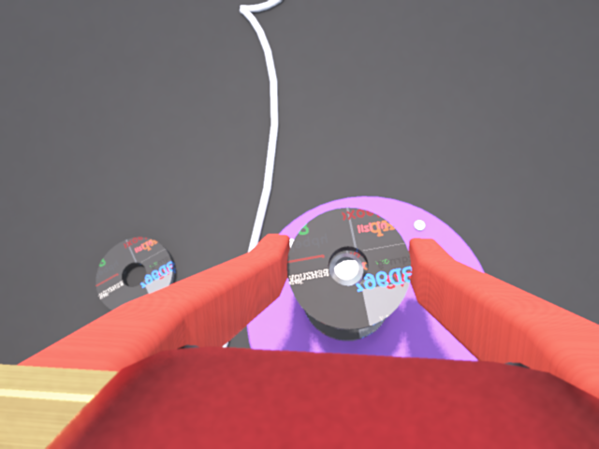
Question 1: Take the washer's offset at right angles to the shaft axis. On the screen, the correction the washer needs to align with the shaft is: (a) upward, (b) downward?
(a) upward

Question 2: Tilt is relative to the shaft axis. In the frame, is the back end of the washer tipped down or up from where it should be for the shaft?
down

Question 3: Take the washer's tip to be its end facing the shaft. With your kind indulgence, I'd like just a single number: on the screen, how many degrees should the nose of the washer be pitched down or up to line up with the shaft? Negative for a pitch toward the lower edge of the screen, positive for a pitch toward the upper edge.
-3°

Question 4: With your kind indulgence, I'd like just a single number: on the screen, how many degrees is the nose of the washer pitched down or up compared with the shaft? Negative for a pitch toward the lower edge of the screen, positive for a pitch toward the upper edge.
+3°
